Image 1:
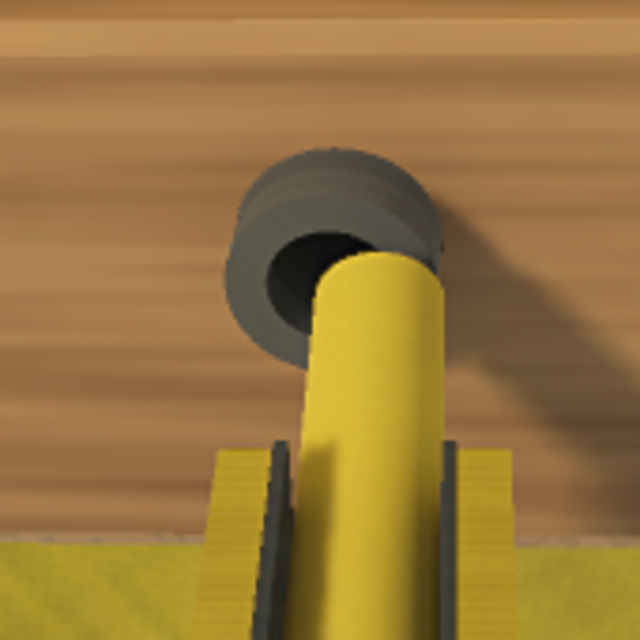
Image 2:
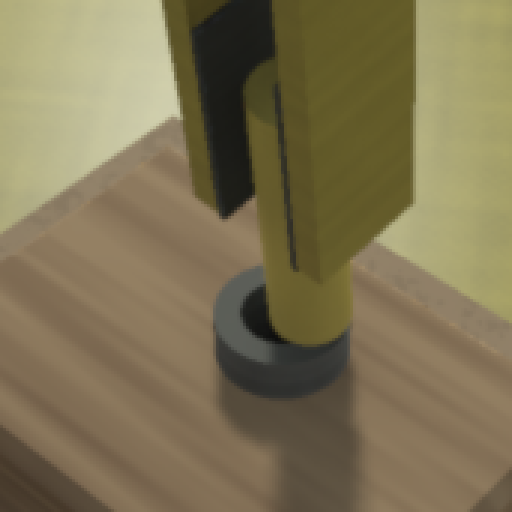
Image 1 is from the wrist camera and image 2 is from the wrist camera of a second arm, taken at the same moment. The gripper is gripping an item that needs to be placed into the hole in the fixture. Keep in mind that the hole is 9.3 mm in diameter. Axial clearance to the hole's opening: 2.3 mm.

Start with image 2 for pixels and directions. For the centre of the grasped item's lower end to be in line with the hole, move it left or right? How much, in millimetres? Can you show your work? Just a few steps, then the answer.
Tip at (311, 311), hole at (282, 312)
Gap along the axis ≈ 2.3 mm
Pushed straight in, it lands at (311, 326)
Its miss has a component of 29.3 px right
Scale that way ≈ 9.17 px/mm
Offset = 29.3 / 9.17 = 3.2 mm
Answer: 3.2 mm left
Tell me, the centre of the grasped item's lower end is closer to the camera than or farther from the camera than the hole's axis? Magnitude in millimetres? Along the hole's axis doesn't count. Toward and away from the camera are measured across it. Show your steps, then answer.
Image 2: tip at (311, 311), hole at (282, 312)
Image 1: tip at (380, 300), hole at (330, 286)
Let g be the gap along the axis, d the offset away from image 2's camera, and s the offset to the right in image 2
s ≈ 3.2 mm
In image 2 it looks 0.1 mm out along the axis: 0.68 g + 0.73 d - 0.01 s = 0.1
In image 1 it looks 0.4 mm out along the axis: 0.62 g - 0.49 d - 0.61 s = 0.4
Solving: g = 2.3 mm, d = -1.9 mm
Answer: 1.9 mm closer
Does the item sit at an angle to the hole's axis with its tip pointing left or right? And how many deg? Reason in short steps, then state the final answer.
Tip at (311, 311)
10 mm back along its center line: (306, 253)
If it were straight, that would be at (312, 244)
The difference has a component of 6.2 px left
At about 9.75 px/mm, that's 6.2 / 9.75 = 0.6 mm
Its back end leans asin(0.6 / 10) = 3° that way, so its tip points right
Answer: 3 degrees right
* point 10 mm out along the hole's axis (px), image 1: (314, 385)
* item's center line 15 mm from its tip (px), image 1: (370, 485)
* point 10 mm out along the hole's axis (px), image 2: (282, 247)
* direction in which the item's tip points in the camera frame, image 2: [0.02, 0.53, 0.85]
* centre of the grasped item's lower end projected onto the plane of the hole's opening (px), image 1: (382, 278)
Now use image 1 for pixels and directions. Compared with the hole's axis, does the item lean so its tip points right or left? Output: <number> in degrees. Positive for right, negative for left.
-3
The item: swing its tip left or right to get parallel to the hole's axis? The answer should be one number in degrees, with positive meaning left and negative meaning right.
-3
